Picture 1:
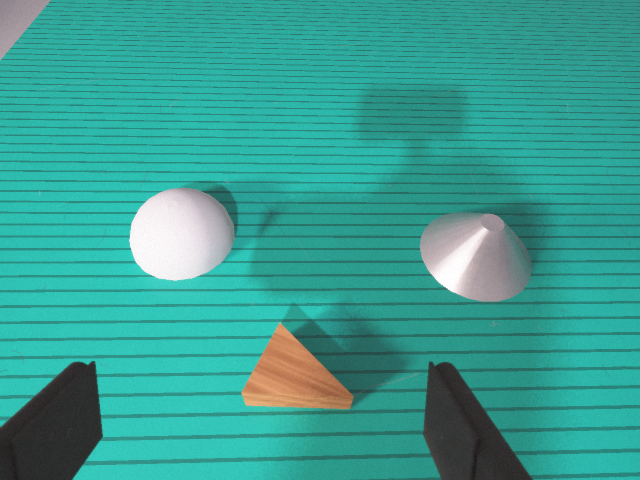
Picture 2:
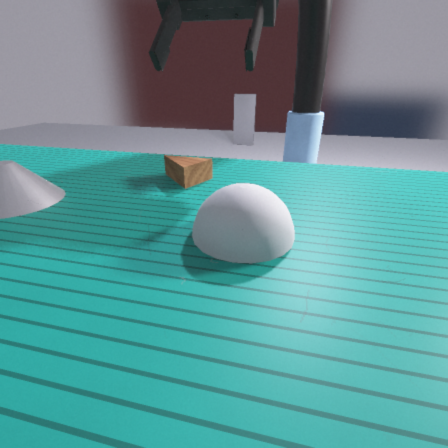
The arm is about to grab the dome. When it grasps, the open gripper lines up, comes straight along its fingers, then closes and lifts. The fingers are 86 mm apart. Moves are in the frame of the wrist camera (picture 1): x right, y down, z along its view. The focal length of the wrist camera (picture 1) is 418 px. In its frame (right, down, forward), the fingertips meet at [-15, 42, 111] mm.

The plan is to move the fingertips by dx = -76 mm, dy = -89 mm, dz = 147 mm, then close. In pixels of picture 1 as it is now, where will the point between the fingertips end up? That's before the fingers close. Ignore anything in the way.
[172, 163]

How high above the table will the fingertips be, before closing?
42 mm

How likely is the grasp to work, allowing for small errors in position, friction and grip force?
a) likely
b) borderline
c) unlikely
c

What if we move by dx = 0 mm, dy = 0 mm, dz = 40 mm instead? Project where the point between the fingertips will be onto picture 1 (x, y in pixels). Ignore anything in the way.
[279, 356]
